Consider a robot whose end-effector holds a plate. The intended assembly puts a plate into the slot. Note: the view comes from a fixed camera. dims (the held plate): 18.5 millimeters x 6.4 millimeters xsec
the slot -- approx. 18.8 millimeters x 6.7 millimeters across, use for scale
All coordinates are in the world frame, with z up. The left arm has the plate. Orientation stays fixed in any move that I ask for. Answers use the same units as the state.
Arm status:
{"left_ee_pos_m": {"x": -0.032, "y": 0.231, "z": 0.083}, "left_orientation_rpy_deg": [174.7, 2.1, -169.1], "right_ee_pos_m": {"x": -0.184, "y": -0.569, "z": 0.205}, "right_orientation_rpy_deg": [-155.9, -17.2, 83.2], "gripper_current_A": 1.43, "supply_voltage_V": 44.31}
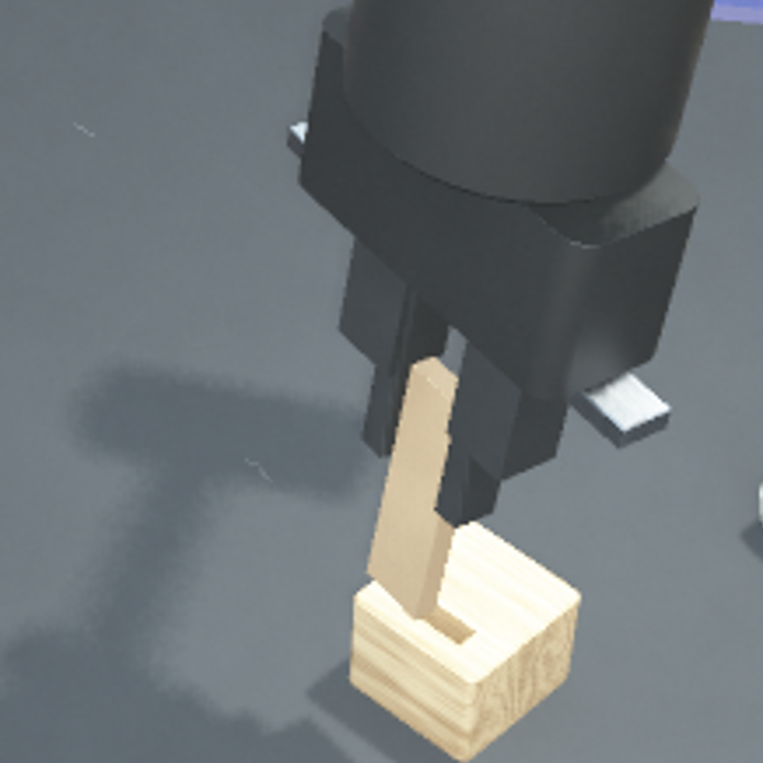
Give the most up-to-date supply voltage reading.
44.31 V

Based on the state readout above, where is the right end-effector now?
{"x": -0.184, "y": -0.569, "z": 0.205}

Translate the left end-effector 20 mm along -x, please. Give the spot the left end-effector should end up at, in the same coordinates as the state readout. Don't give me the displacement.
{"x": -0.052, "y": 0.231, "z": 0.083}

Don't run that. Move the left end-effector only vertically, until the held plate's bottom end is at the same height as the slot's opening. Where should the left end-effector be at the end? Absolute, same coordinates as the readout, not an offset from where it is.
{"x": -0.032, "y": 0.231, "z": 0.067}
